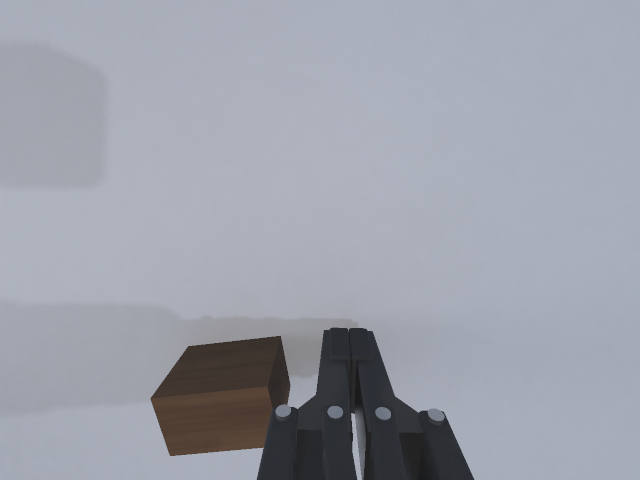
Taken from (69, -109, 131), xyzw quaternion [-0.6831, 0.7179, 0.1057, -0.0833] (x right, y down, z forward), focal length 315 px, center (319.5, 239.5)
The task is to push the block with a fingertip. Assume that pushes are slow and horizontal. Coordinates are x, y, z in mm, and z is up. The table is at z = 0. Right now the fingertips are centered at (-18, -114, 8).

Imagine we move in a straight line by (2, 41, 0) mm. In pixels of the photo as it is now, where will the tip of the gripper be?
(255, 352)

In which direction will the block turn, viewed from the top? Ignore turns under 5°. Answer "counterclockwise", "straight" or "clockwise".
counterclockwise
